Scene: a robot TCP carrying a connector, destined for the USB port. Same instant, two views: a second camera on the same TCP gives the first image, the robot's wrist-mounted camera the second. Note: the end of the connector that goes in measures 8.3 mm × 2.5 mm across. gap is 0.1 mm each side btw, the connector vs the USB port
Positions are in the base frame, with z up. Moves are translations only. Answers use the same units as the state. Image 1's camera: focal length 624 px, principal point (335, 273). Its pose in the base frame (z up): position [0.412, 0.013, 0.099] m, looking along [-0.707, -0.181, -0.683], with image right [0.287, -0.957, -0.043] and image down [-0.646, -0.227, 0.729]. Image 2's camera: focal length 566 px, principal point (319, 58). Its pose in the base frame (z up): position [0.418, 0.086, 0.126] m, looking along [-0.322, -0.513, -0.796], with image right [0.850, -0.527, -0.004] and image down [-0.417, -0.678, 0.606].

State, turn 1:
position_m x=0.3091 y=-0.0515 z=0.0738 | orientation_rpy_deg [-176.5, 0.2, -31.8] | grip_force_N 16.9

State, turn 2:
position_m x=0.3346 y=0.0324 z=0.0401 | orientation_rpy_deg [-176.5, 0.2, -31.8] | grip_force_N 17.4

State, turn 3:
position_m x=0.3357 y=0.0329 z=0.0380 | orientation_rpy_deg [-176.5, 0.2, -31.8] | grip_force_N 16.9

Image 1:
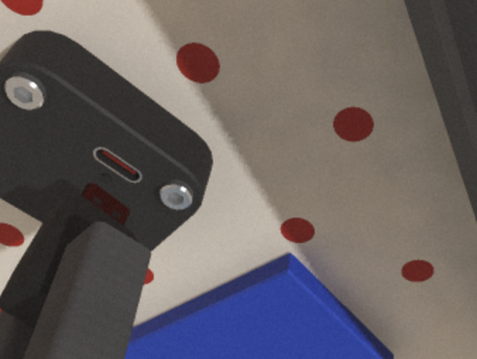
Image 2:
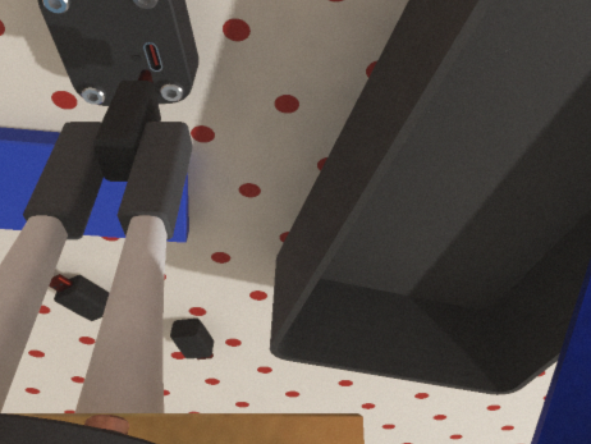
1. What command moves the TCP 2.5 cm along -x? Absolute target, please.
x=0.3107 y=0.0329 z=0.0380
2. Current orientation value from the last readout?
[-176.5, 0.2, -31.8]
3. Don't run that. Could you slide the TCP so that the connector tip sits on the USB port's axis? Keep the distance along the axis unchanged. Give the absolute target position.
x=0.3352 y=0.0339 z=0.0380
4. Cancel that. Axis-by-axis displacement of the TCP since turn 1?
x=0.0266 y=0.0844 z=-0.0358
